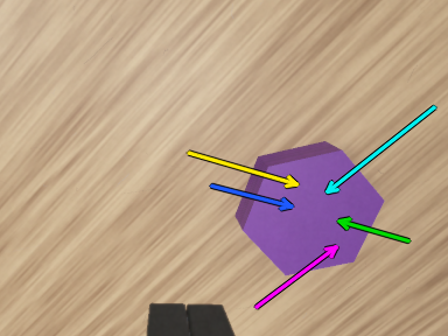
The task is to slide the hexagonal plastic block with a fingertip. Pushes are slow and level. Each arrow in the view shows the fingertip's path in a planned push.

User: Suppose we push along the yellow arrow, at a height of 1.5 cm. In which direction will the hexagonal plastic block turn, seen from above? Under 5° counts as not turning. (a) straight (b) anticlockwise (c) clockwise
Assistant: c
